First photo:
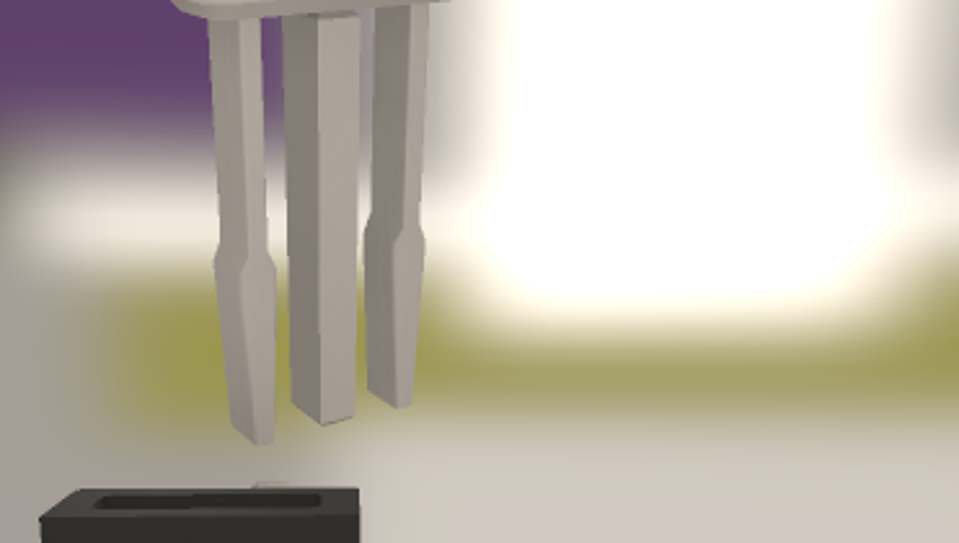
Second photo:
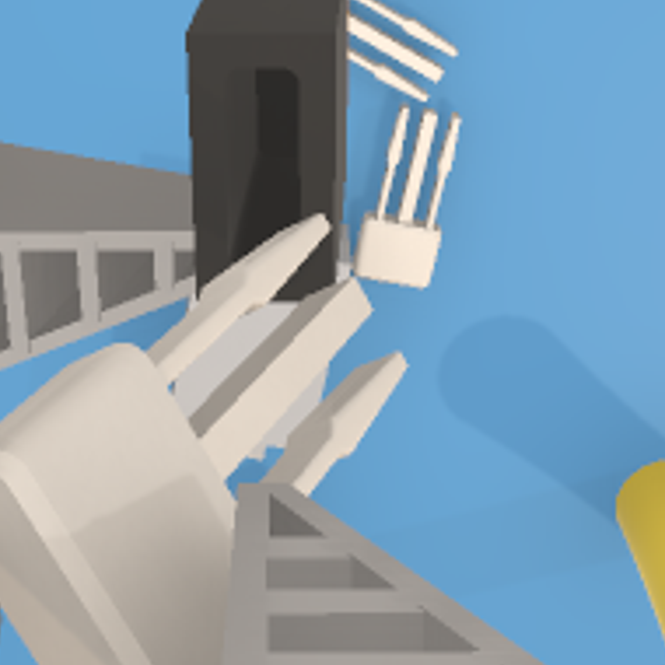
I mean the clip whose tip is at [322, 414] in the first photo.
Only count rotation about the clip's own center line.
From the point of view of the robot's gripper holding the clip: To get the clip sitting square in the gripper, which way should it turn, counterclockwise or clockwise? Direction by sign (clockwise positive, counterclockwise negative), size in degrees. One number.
32
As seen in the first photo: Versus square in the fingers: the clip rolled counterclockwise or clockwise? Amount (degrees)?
Counterclockwise, 32°
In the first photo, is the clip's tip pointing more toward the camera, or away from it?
Away
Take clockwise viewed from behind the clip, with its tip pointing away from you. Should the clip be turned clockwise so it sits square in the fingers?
Yes
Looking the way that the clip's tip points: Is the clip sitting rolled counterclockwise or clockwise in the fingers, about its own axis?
Counterclockwise
